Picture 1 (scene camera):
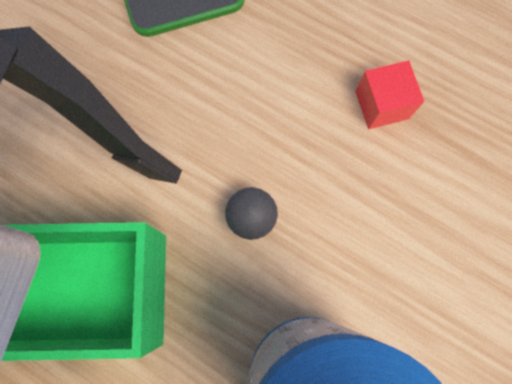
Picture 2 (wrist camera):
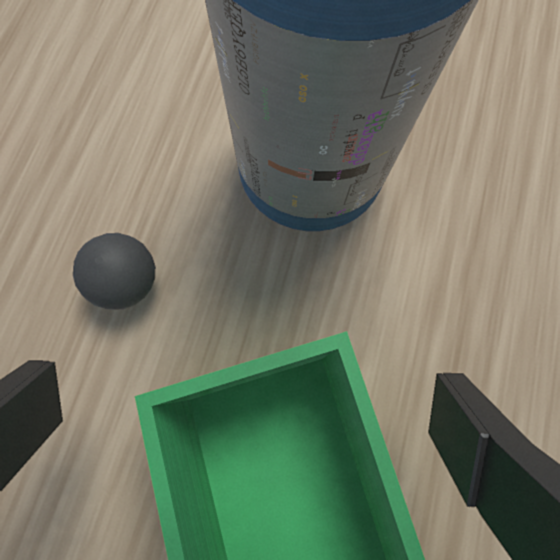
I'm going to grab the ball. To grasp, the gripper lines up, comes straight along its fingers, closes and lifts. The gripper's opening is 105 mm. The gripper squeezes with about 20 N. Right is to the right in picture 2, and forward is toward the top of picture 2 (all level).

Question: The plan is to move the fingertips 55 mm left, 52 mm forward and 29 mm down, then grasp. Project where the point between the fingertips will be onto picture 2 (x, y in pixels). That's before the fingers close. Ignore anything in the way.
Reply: (110, 254)

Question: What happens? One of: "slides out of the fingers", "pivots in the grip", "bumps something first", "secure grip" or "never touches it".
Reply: secure grip
